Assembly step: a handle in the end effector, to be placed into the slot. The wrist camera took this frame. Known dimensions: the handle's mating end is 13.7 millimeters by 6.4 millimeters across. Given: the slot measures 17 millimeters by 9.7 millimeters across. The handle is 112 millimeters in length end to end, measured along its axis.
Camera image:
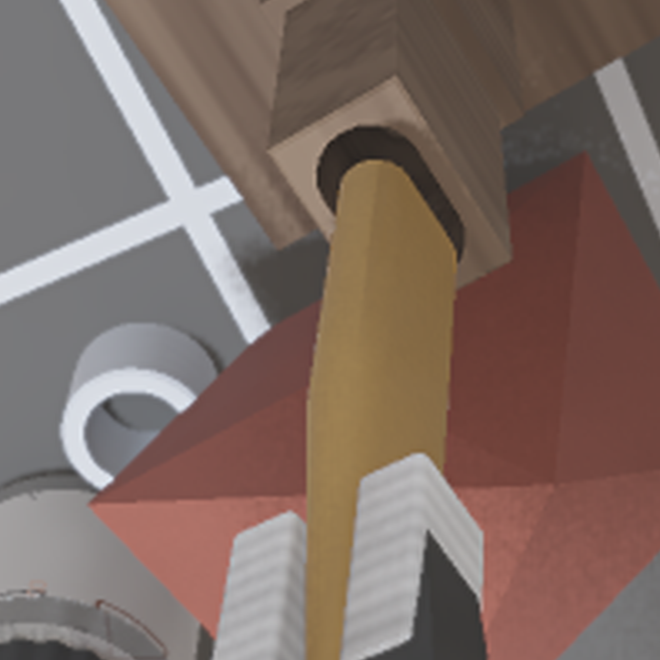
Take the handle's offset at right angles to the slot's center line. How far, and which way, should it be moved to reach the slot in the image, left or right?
0.8 mm left
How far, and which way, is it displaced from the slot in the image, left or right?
0.8 mm right
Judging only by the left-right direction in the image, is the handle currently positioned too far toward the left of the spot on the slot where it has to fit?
No
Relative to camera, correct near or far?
Far
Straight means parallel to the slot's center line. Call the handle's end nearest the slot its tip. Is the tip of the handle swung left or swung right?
It's swung right.
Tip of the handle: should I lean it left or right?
Left.
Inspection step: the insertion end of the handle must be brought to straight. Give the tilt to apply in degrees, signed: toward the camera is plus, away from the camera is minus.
-5°
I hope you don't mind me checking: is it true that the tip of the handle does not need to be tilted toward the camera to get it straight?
Yes
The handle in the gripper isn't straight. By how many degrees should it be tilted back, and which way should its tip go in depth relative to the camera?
5°, tip away from the camera
